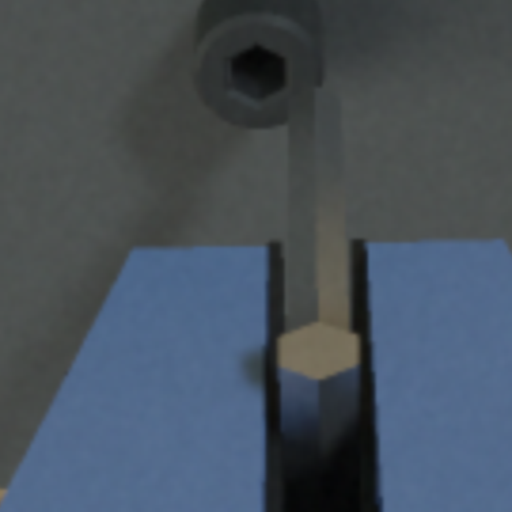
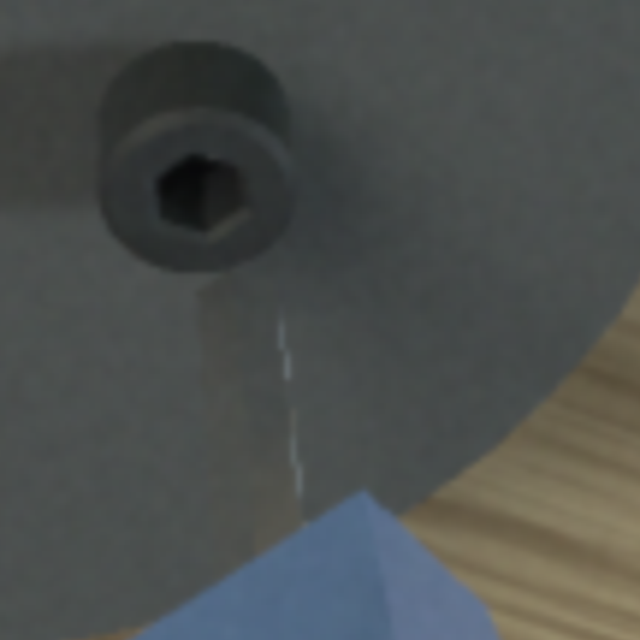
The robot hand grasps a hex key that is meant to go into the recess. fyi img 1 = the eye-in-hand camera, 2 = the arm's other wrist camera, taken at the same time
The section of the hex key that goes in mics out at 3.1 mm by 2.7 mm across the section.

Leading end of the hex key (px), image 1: [314, 110]
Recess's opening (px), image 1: [257, 76]
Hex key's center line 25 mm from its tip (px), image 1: [320, 440]
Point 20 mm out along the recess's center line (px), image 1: [252, 319]
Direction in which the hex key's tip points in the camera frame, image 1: [0.03, -0.72, 0.69]
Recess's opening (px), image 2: [199, 198]
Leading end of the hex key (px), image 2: [239, 300]
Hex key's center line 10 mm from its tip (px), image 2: [255, 494]
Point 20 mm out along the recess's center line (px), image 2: [226, 604]
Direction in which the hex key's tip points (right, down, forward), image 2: [-0.08, -0.49, 0.87]
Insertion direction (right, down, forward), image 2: [-0.08, -0.49, 0.87]
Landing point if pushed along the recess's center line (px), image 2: [236, 262]
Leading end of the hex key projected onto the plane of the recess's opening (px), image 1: [314, 86]

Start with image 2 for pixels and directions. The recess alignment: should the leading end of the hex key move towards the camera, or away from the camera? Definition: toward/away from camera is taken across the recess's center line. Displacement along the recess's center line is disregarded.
Towards

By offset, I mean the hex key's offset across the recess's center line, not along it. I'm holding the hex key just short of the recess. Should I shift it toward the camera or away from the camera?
I should shift it toward the camera.

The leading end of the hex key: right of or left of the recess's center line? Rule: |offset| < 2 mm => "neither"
neither

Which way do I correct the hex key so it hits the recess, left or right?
left

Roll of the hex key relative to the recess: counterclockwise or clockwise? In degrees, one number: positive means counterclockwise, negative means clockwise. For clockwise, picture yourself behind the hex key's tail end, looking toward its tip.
0

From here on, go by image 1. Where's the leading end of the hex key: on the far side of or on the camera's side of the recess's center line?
Far side

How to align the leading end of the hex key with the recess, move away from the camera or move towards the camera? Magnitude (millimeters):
Towards, 0.6 mm

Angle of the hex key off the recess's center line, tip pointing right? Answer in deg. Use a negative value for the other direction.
0
